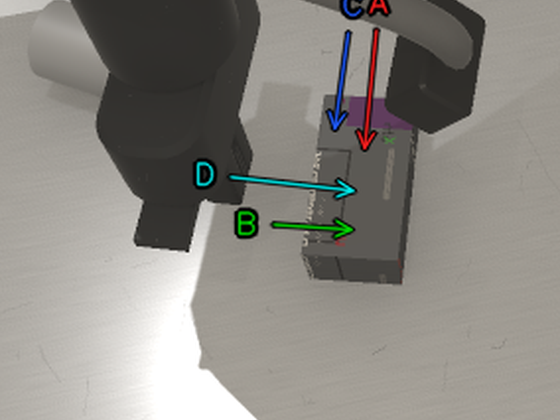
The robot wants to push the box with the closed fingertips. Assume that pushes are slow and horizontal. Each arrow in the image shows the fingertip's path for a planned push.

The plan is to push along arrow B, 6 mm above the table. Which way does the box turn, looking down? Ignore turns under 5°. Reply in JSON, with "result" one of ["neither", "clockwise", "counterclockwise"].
{"result": "counterclockwise"}
